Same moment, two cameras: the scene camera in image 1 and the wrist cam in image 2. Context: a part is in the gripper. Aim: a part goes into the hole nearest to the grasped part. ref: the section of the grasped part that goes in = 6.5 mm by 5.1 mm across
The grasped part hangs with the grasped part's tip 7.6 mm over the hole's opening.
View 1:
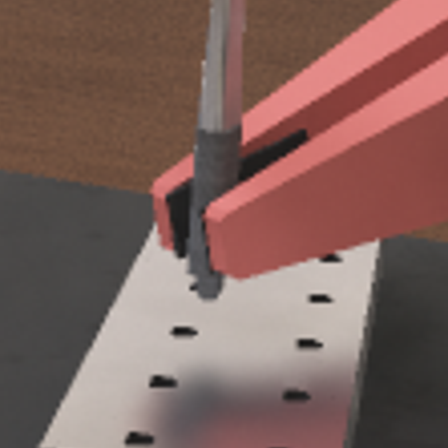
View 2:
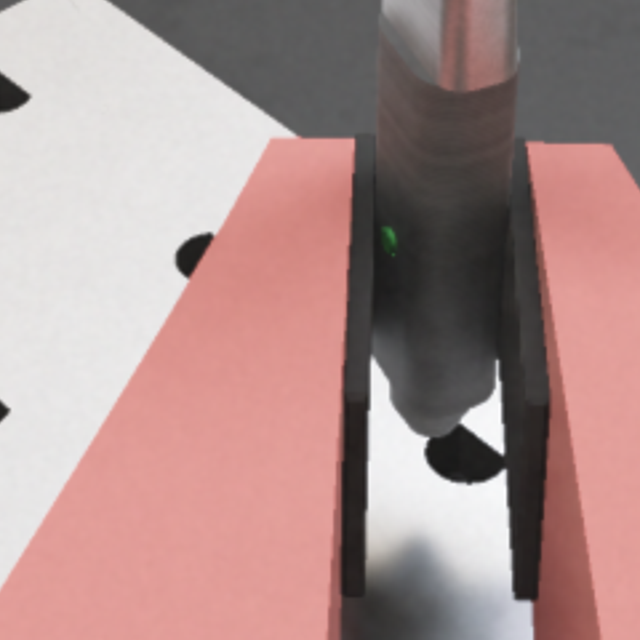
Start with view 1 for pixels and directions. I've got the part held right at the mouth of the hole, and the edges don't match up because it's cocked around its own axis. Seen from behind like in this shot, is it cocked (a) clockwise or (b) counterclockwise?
a
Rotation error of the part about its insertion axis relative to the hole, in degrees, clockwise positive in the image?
+18.6
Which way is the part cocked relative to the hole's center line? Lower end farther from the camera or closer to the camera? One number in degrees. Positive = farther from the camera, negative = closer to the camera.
0.0
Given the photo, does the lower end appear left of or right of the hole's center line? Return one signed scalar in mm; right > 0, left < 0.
+4.9
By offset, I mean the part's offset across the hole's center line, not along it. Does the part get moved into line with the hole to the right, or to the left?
left
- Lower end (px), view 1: (207, 297)
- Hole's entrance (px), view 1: (181, 331)
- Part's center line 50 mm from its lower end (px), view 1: (223, 57)
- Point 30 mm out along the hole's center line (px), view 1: (190, 190)
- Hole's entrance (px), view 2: (466, 453)
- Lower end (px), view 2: (430, 420)
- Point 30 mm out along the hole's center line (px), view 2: (485, 163)
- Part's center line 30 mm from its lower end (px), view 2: (445, 112)
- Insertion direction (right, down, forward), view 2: [-0.01, 0.70, 0.71]
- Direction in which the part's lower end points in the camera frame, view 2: [-0.01, 0.70, 0.71]
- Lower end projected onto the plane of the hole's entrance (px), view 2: (427, 487)
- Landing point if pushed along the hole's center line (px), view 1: (205, 333)
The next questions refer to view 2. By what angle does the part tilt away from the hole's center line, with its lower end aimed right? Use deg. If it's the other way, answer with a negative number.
0.0
